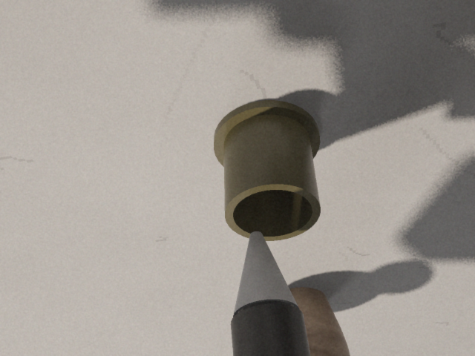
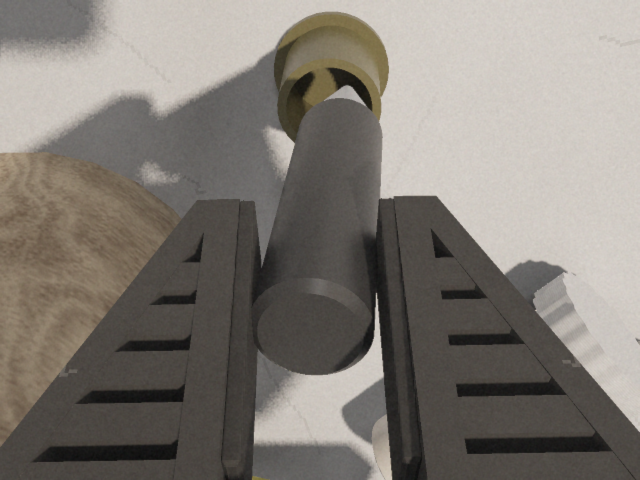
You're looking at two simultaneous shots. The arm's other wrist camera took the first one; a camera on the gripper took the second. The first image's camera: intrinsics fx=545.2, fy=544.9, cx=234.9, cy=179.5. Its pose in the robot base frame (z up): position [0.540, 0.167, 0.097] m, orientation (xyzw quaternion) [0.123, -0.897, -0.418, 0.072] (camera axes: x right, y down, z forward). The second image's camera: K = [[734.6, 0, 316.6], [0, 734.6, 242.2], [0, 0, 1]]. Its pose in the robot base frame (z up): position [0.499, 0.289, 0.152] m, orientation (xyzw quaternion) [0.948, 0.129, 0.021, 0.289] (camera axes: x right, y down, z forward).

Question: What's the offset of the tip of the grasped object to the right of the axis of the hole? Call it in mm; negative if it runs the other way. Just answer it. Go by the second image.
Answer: 2.8
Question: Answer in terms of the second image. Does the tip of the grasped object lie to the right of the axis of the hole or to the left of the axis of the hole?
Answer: Right
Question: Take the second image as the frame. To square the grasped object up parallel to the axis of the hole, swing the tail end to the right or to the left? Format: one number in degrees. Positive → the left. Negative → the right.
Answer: -3
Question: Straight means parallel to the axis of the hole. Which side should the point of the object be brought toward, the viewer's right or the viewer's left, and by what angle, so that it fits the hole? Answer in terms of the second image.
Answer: The viewer's left, 3°
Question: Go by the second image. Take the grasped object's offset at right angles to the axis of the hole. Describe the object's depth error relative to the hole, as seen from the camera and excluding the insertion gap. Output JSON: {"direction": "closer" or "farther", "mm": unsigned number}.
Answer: {"direction": "closer", "mm": 3.8}
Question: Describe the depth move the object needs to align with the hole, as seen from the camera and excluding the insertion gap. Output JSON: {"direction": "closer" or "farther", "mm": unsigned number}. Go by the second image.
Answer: {"direction": "farther", "mm": 3.8}
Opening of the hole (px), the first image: (272, 214)
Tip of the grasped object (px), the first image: (256, 234)
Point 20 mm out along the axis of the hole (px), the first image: (281, 317)
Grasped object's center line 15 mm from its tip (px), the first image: (265, 309)
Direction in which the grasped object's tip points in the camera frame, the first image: [-0.08, -0.77, 0.64]
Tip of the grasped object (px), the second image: (347, 92)
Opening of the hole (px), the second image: (329, 109)
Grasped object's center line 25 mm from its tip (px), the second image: (336, 164)
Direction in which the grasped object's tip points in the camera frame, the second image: [0.09, -0.55, 0.83]
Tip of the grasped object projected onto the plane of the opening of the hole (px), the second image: (347, 87)
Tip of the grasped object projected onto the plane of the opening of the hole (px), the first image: (255, 226)
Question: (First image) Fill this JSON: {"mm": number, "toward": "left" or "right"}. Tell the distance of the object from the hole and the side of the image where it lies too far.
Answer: {"mm": 3.3, "toward": "left"}
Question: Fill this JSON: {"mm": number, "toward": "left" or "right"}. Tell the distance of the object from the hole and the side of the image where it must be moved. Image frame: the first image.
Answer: {"mm": 3.3, "toward": "right"}
